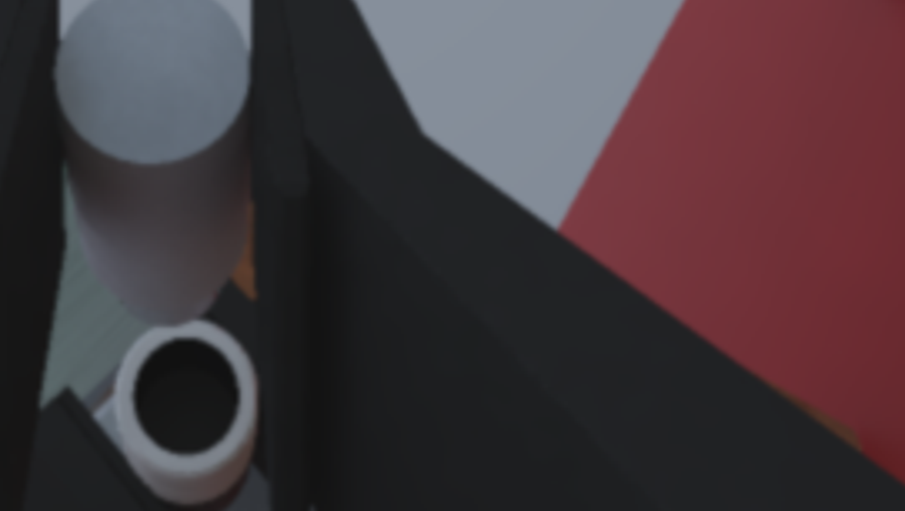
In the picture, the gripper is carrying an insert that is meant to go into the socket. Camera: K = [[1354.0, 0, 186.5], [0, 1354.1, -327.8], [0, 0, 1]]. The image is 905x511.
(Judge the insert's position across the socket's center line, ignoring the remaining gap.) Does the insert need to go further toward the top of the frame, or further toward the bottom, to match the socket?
Further toward the bottom
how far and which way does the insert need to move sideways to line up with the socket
1.3 mm right
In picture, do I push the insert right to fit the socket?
Yes
